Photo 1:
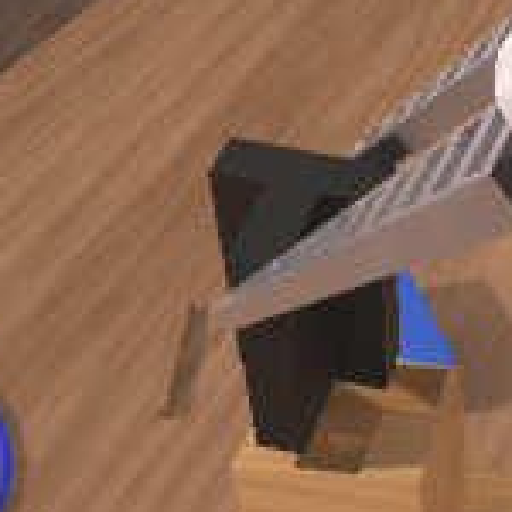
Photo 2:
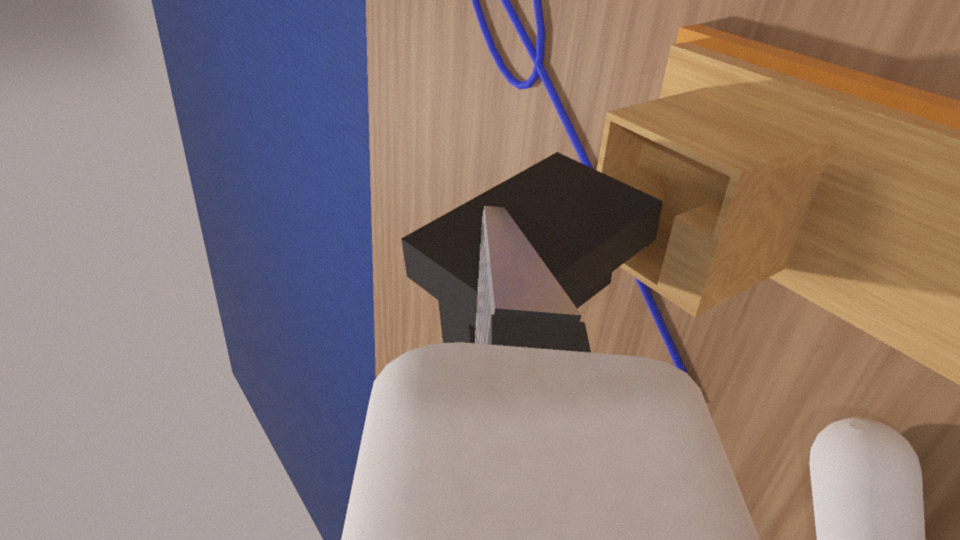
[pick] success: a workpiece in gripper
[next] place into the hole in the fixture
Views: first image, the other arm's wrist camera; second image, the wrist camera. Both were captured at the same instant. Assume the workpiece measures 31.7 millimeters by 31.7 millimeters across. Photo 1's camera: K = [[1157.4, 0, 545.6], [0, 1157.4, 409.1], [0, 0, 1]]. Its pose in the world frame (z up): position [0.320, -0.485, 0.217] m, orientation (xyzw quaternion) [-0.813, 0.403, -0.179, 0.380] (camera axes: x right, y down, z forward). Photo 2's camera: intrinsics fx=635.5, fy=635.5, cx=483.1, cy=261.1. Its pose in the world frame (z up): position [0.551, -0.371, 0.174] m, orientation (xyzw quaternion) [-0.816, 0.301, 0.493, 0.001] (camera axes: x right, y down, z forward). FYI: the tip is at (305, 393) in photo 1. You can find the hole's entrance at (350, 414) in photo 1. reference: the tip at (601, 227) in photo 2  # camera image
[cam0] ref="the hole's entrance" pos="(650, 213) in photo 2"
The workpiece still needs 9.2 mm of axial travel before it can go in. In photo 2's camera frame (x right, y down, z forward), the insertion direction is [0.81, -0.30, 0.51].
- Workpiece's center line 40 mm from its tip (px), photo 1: (289, 246)
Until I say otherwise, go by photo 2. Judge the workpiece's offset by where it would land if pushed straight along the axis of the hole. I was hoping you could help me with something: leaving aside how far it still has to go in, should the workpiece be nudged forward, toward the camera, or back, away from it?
forward
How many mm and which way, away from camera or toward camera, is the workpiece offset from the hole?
8.5 mm away from the camera.
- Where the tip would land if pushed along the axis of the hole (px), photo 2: (626, 218)
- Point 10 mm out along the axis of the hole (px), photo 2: (622, 223)
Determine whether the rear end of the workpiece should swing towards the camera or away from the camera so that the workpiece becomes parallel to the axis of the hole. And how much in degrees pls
0°
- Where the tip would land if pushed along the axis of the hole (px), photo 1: (311, 426)
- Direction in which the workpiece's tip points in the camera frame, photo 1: [-0.08, 0.65, 0.75]
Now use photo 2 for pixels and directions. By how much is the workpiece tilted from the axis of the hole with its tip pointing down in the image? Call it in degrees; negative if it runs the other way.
-10
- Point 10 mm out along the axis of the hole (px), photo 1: (344, 377)
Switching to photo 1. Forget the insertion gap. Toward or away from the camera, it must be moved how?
Away from the camera
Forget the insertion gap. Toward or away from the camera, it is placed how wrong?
Too much toward the camera
